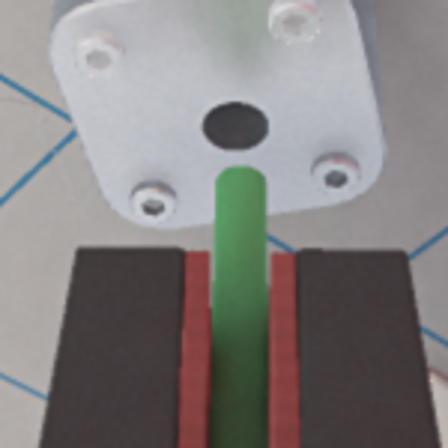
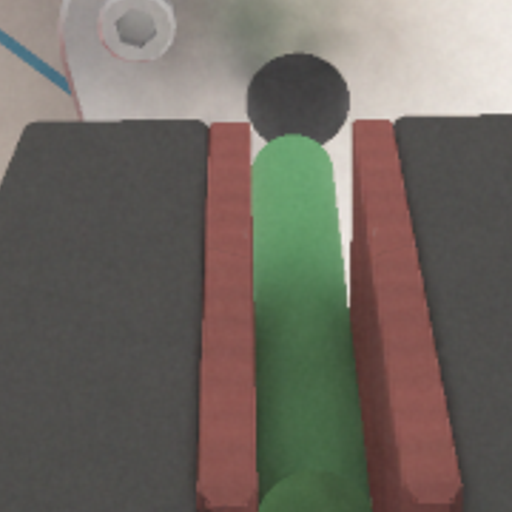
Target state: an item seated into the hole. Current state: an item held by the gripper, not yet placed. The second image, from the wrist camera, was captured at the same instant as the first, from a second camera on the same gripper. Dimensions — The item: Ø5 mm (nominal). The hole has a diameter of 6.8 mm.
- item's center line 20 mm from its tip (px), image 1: (239, 343)
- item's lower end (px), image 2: (292, 173)
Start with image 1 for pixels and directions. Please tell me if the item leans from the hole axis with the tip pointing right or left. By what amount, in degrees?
0 degrees
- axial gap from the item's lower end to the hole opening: 9.2 mm
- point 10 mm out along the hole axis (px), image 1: (234, 197)
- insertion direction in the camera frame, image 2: [-0.01, -0.31, 0.95]
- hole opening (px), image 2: (297, 102)
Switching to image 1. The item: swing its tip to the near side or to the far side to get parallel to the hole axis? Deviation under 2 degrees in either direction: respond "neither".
neither
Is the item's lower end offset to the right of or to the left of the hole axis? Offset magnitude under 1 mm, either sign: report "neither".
neither
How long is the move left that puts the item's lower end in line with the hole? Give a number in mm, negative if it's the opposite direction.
0.6
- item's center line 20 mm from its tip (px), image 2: (302, 331)
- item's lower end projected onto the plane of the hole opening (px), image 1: (241, 119)
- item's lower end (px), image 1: (241, 184)
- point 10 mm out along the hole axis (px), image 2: (302, 162)
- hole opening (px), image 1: (235, 126)
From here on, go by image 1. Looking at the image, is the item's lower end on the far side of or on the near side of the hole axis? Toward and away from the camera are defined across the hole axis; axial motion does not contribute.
near side
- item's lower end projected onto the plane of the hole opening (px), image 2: (288, 117)
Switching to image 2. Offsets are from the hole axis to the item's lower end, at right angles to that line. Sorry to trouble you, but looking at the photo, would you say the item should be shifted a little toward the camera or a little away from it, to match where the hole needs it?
toward
